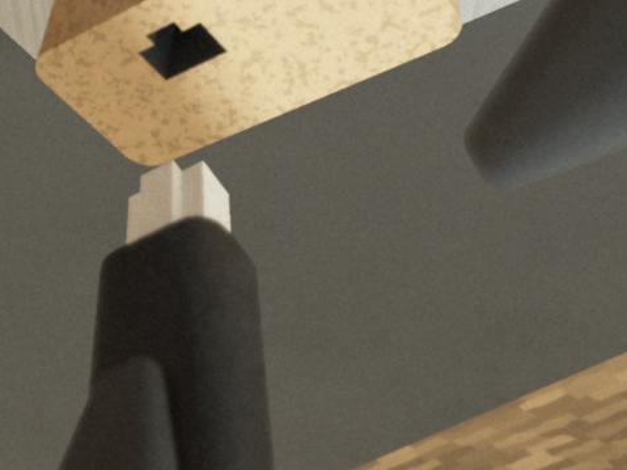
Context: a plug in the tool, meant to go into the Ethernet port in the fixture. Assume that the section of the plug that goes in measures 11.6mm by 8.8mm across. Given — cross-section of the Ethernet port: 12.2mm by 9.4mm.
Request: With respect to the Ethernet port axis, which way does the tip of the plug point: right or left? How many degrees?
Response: left, 5°
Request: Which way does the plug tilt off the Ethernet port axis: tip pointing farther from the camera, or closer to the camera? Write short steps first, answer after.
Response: If it were straight, the plug would be seen about 52° from end-on
It's seen about 38° from end-on
Its tail end leans 52 - 38 = 14° closer to the camera, so its tip points farther from the camera
=> farther
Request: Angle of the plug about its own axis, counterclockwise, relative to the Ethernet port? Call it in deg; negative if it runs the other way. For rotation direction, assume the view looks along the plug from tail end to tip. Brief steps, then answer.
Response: Across its tip, its midline runs from [142, 212] to [215, 176]
Matched to the Ethernet port, that would run from [144, 214] to [213, 174]
So it's rolled about 5° clockwise
=> -5
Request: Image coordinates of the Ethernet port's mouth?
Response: [182, 52]
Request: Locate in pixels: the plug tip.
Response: [178, 194]
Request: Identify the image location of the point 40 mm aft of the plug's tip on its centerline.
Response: [178, 436]
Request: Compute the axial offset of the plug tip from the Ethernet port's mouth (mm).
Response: 27.3 mm
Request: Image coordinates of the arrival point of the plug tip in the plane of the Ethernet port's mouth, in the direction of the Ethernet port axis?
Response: [197, 55]
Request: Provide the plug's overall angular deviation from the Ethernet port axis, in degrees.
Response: 15°
